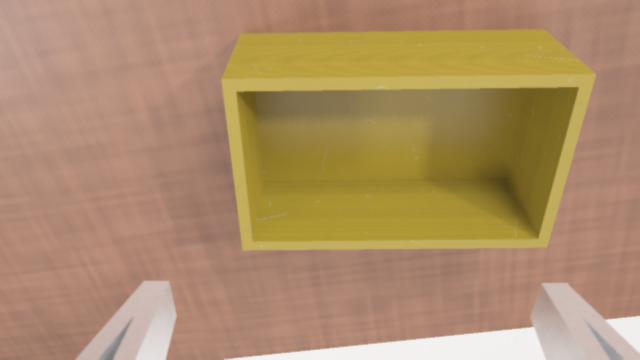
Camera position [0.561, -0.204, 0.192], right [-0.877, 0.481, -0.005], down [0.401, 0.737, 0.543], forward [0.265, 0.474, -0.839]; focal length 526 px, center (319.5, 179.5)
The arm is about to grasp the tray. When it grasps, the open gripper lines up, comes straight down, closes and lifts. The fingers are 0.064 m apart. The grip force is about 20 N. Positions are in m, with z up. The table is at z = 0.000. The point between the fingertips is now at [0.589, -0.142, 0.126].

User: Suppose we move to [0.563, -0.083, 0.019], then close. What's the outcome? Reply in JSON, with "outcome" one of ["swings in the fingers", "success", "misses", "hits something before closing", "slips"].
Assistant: {"outcome": "success"}
